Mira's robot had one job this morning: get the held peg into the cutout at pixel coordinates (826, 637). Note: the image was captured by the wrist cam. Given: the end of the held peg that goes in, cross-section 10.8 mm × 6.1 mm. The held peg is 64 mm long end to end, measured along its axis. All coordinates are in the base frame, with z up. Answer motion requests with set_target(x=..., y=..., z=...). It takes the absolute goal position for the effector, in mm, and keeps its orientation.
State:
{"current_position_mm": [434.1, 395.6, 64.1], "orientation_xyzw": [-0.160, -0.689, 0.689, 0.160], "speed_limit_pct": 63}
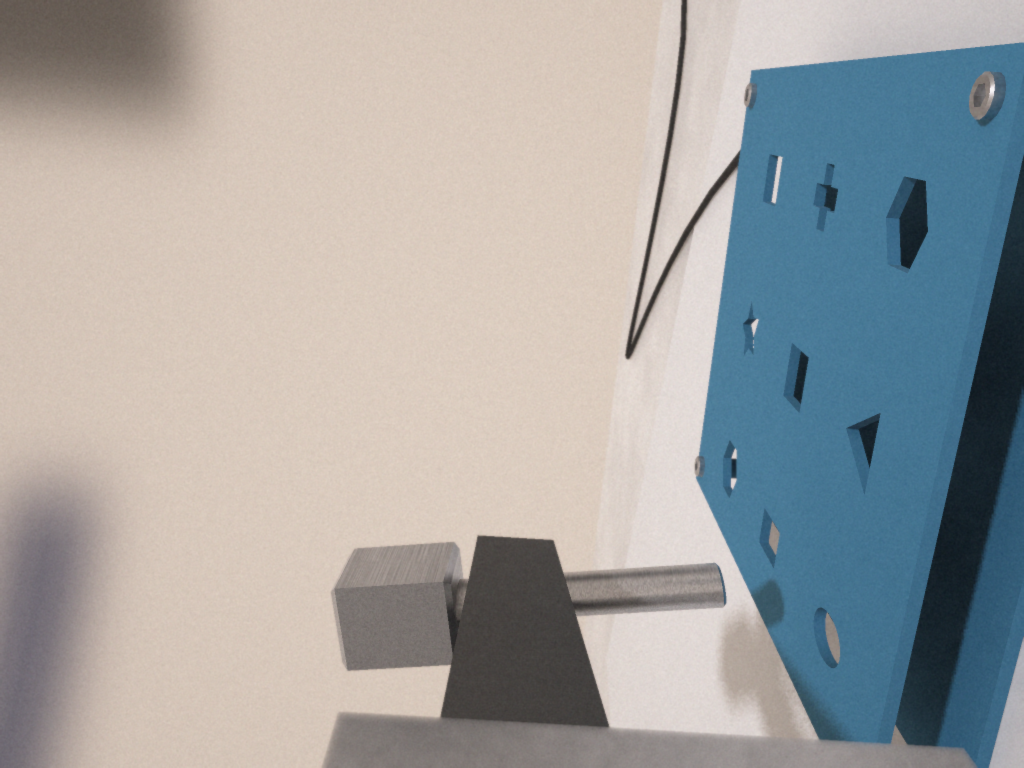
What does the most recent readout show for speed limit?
63%
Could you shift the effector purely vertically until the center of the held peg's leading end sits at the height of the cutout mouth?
set_target(x=434.1, y=395.6, z=50.3)
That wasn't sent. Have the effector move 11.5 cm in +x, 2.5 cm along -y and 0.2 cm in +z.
set_target(x=549.1, y=370.6, z=66.1)
